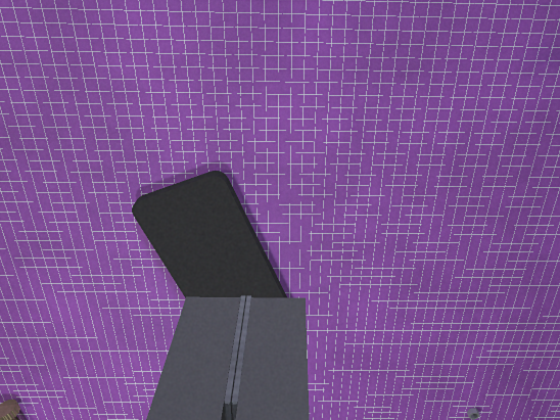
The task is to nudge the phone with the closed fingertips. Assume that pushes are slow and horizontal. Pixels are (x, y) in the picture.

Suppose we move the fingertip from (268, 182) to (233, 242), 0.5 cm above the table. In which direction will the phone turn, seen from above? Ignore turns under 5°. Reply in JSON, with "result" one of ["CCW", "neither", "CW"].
{"result": "CCW"}
